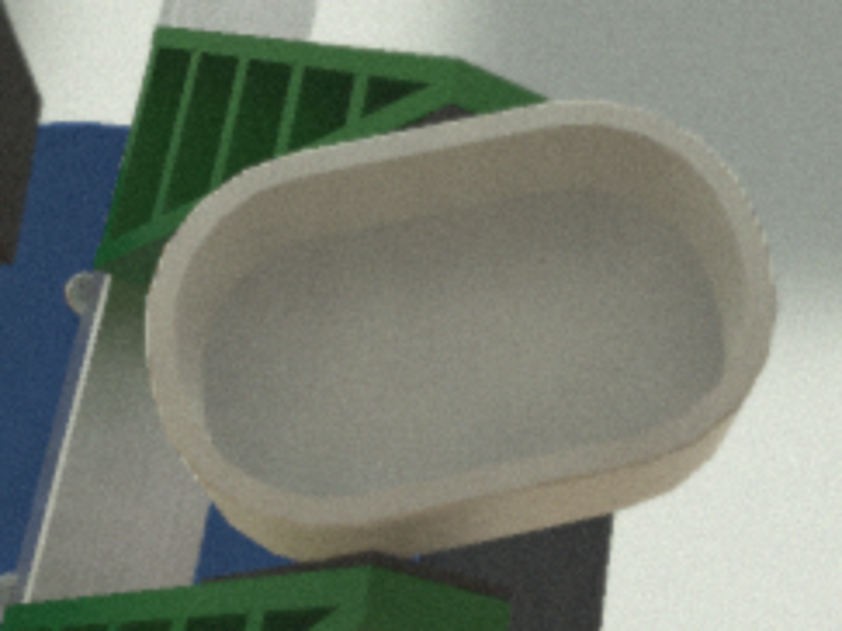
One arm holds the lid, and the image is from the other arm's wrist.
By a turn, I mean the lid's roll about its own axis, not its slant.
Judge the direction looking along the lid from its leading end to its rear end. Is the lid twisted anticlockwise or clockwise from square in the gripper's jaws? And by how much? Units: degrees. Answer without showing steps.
anticlockwise, 21°
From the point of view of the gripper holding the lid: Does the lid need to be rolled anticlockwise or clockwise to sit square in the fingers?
anticlockwise
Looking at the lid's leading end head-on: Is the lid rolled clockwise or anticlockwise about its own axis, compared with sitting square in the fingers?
anticlockwise
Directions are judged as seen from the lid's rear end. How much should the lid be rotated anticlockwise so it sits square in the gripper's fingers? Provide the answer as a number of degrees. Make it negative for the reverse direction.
21
